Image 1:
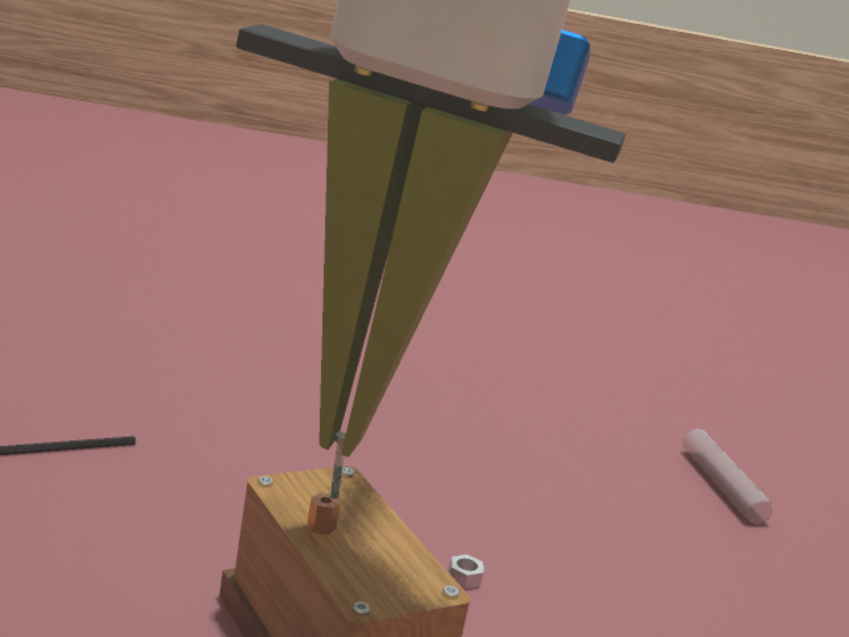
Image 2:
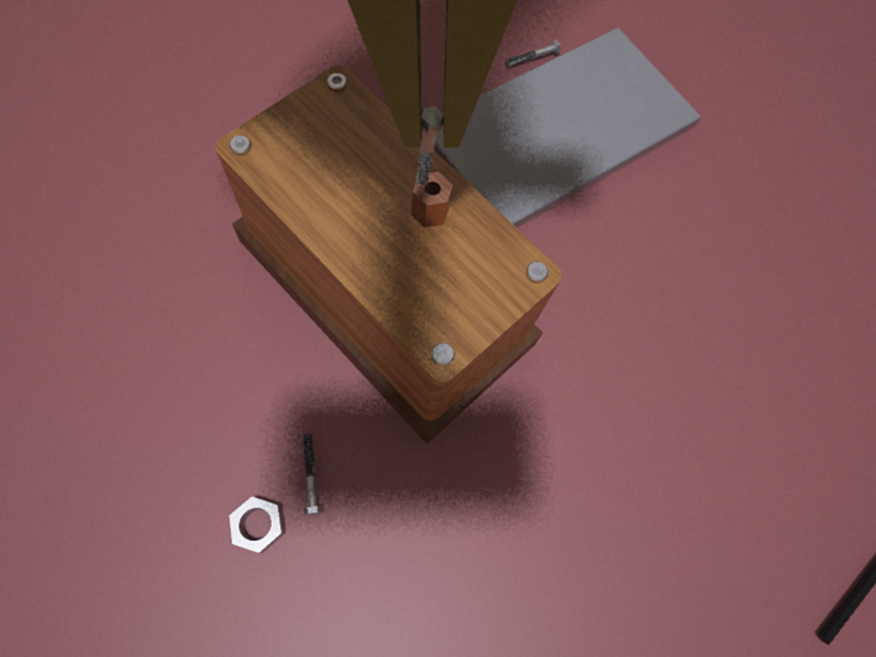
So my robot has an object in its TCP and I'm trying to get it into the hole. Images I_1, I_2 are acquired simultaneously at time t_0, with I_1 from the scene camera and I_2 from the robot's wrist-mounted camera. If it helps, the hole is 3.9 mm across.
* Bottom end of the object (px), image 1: [334, 496]
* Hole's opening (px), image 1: [325, 500]
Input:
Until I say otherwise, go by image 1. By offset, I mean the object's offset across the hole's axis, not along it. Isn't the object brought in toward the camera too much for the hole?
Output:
Yes
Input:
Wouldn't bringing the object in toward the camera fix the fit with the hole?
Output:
No
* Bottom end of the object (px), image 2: [422, 180]
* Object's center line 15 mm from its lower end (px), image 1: [339, 456]
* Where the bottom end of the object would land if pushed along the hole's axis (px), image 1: [333, 503]
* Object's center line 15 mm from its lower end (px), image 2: [428, 140]
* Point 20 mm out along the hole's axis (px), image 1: [335, 446]
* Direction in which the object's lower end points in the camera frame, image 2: [-0.11, 0.35, 0.93]
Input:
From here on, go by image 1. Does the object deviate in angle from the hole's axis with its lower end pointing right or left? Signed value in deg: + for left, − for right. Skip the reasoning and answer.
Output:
-2
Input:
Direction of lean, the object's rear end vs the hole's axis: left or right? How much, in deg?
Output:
2° left
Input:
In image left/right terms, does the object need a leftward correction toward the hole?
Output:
Yes
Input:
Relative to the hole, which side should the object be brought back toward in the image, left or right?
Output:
Left
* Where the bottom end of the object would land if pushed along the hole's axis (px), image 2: [421, 186]
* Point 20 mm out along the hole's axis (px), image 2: [439, 133]
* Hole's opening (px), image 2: [432, 188]
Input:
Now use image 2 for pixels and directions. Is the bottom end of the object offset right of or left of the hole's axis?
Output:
Left
